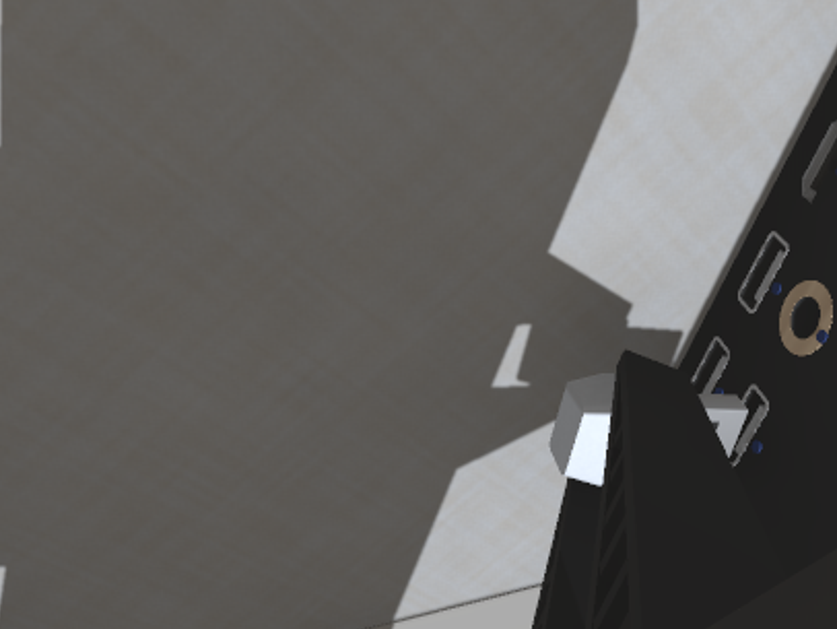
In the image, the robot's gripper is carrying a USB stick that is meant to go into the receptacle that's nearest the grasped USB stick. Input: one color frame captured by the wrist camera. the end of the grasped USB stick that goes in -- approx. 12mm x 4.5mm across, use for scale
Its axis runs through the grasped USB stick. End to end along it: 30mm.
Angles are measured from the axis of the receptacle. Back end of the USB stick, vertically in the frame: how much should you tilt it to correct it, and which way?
6°, up
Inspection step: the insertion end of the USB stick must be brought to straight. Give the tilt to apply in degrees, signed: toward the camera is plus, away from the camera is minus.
-4°
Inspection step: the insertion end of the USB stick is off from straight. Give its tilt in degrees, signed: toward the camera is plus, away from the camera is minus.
4°
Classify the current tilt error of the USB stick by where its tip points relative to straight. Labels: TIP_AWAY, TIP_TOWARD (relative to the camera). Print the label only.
TIP_TOWARD
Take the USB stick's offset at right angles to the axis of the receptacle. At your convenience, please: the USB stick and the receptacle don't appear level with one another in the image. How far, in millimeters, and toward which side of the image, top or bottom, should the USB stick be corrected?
Toward the top, 1 mm
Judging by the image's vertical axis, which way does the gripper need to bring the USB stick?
Up
